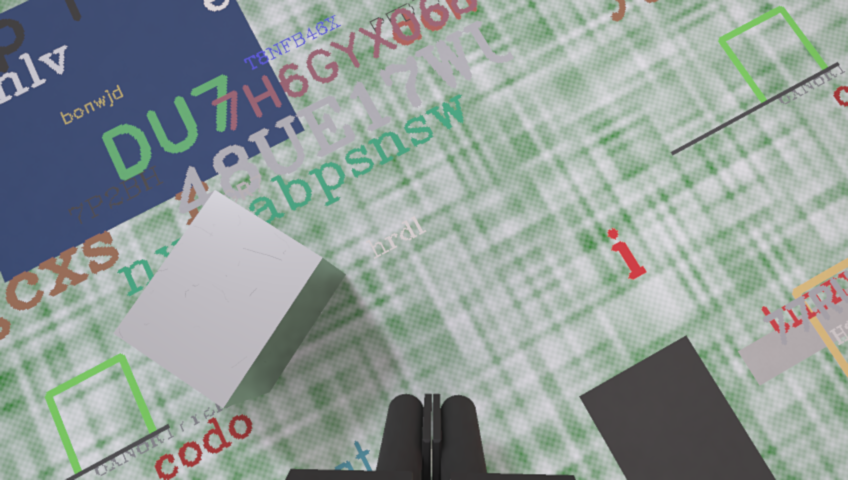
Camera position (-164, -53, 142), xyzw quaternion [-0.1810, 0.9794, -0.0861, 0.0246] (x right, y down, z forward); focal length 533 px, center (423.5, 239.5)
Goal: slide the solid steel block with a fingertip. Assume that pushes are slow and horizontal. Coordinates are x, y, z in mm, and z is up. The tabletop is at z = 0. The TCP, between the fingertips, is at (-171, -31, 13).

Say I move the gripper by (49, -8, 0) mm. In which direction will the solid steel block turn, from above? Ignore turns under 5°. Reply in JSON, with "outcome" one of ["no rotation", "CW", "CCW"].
{"outcome": "CW"}

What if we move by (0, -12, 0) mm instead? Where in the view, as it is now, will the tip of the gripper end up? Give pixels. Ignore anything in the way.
(450, 386)

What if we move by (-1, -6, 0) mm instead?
(445, 414)

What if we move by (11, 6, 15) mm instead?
(370, 457)

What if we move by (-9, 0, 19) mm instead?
(476, 472)

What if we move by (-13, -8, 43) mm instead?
(533, 468)

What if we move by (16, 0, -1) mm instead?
(367, 409)
